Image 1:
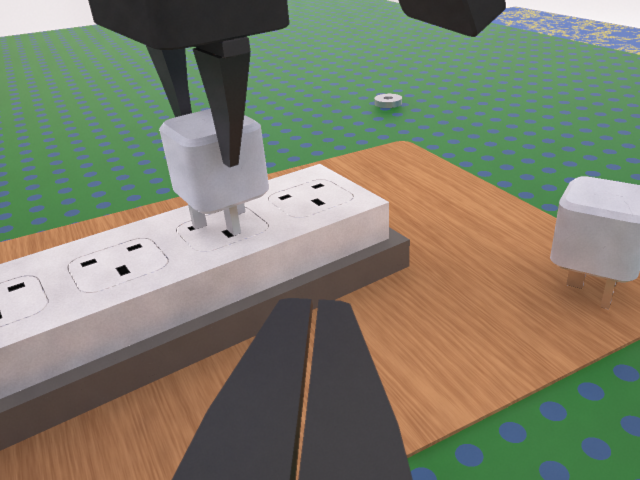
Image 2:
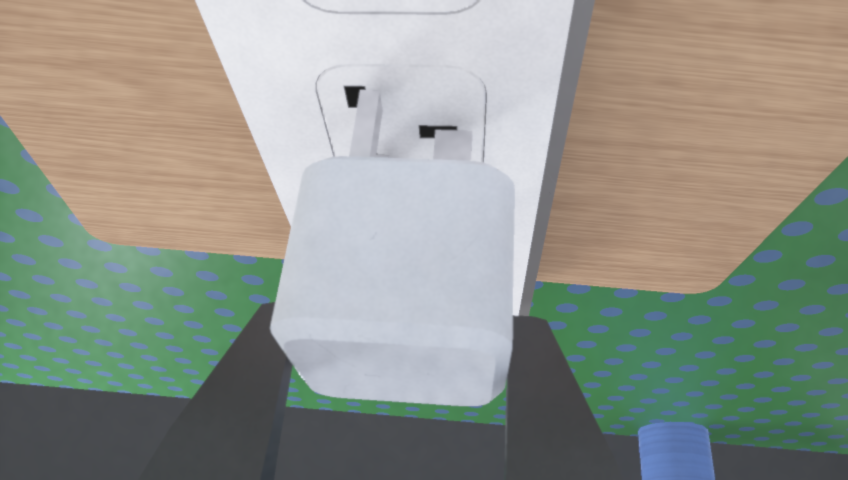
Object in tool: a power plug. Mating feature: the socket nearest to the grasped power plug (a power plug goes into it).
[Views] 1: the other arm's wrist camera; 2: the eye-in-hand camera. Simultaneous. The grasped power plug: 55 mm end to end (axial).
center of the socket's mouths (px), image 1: x=222, y=227
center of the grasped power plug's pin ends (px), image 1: x=227, y=226
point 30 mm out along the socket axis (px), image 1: x=213, y=173
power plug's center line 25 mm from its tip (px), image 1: x=219, y=181
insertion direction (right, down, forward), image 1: [0.05, 0.86, 0.51]
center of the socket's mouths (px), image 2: x=404, y=131
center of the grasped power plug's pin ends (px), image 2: x=420, y=133
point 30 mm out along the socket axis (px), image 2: x=392, y=247
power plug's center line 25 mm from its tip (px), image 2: x=409, y=231
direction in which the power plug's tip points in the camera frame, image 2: [0.08, -0.87, 0.49]
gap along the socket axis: 1.7 mm
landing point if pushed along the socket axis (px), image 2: x=420, y=127
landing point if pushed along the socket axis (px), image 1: x=228, y=229
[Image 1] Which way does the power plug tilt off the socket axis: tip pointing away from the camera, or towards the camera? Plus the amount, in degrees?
1° towards
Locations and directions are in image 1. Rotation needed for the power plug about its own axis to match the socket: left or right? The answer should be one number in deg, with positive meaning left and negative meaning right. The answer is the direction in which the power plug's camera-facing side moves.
0
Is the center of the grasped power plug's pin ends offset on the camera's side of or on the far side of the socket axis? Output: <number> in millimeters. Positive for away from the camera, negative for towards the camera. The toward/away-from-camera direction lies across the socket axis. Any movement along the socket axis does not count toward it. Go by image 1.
-2.9
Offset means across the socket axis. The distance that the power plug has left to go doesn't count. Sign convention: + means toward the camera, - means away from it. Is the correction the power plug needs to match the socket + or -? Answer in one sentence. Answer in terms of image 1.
The correction is -.
